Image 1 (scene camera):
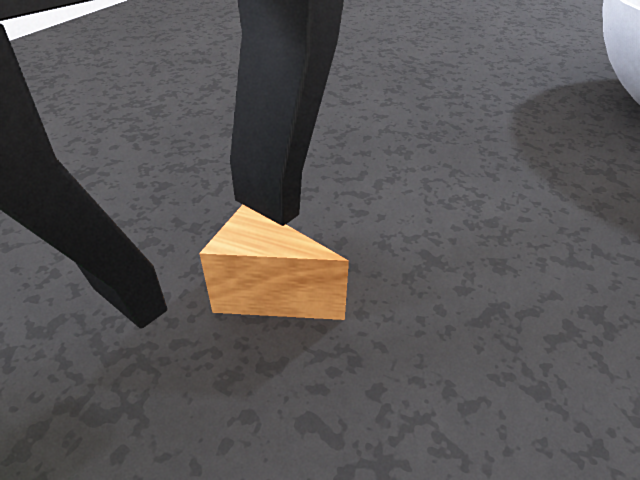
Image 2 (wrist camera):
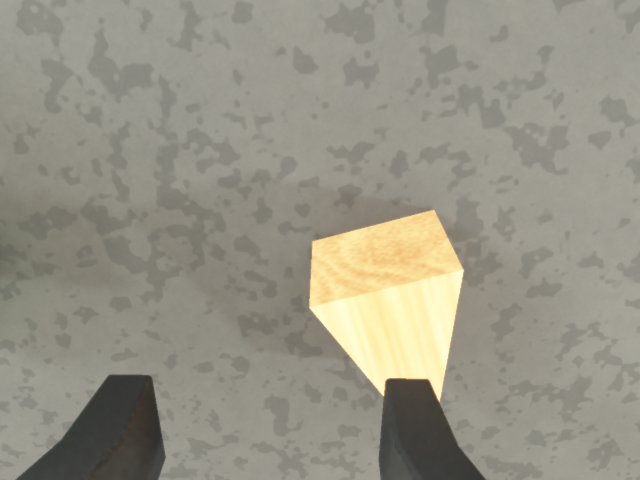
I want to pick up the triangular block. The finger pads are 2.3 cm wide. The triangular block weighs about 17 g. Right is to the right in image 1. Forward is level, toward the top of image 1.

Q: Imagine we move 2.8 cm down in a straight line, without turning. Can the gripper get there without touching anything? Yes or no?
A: No
